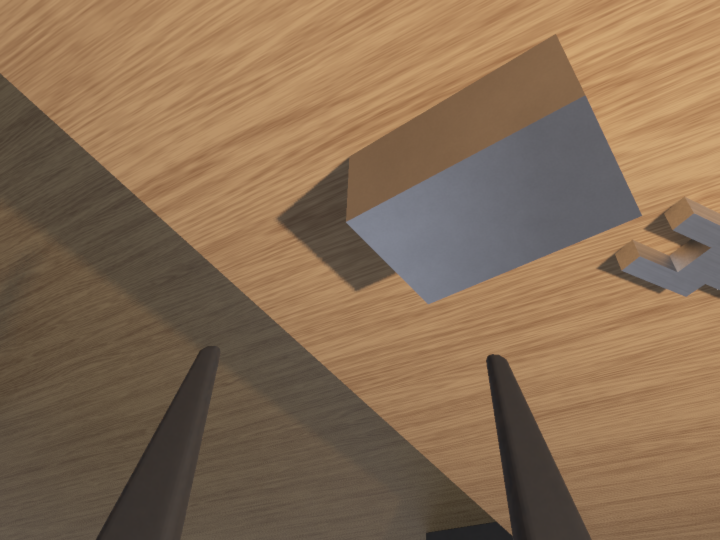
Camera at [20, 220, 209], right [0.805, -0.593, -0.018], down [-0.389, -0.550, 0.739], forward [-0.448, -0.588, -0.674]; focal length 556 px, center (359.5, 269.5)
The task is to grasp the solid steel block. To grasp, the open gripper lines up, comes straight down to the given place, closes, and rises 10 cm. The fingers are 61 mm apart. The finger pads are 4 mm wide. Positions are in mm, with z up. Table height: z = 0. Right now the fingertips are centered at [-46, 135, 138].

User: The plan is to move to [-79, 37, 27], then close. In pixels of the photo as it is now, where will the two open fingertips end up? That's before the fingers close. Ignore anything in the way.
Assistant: [363, 276] and [487, 280]

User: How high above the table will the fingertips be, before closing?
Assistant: 27 mm

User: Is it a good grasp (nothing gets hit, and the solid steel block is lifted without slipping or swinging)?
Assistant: No.

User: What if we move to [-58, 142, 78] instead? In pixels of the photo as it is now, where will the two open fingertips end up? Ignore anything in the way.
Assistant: [211, 187] and [413, 193]

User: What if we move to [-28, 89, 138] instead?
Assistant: [397, 410] and [628, 417]
